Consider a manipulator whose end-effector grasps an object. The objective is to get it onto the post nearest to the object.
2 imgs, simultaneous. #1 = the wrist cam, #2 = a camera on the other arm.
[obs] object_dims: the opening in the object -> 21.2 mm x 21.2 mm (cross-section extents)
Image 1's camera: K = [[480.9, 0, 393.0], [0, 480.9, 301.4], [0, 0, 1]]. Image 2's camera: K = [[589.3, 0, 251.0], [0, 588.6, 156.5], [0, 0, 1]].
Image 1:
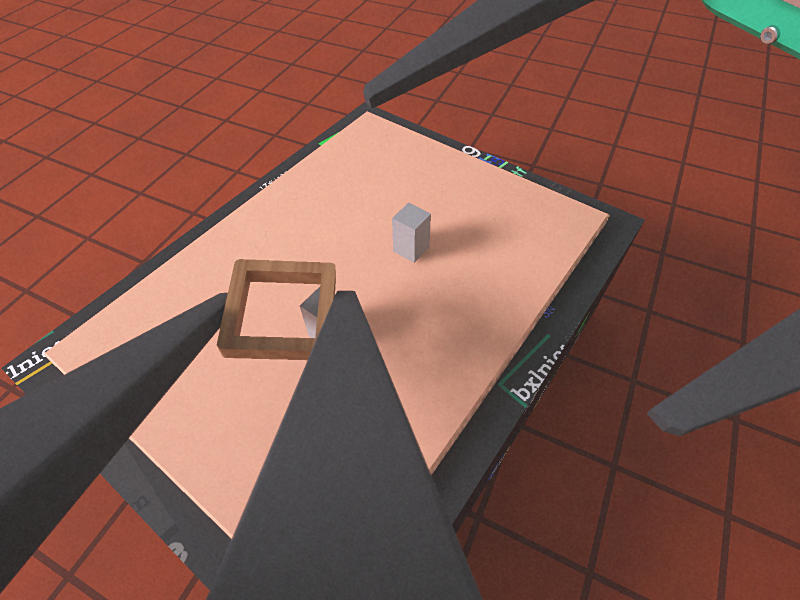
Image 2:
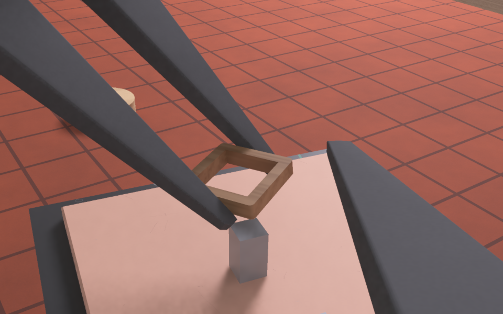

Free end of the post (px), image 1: [322, 302]
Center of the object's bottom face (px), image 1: [282, 313]
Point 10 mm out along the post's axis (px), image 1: [317, 282]
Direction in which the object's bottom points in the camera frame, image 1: [-0.07, 0.54, 0.84]
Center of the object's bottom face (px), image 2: [237, 185]
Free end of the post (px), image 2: [248, 229]
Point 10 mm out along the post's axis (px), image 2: [248, 203]
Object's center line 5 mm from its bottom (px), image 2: [236, 173]
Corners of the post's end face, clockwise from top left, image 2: [228, 224], [256, 217], [268, 234], [240, 241]
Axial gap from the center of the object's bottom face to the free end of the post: 8.6 mm
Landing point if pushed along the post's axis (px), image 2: [237, 206]
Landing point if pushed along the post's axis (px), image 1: [288, 330]
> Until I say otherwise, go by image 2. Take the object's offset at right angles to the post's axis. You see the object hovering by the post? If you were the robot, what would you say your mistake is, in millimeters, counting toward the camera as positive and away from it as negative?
-13.0 mm
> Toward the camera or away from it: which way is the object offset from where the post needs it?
Away
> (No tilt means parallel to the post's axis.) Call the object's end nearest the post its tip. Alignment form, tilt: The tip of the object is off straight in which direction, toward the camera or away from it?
The tip is off straight by 2.7° away from the camera.
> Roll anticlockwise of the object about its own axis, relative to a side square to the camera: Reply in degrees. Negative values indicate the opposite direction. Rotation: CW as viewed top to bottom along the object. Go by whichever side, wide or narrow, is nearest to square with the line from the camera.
-34.7
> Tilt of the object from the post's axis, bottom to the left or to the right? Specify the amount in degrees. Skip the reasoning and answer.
Right, 5.7°
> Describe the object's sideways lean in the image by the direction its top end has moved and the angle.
Left, 5.7°
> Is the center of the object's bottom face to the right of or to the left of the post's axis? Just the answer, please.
Left
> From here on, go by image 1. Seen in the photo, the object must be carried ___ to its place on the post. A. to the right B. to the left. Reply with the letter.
A
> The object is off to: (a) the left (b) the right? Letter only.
a
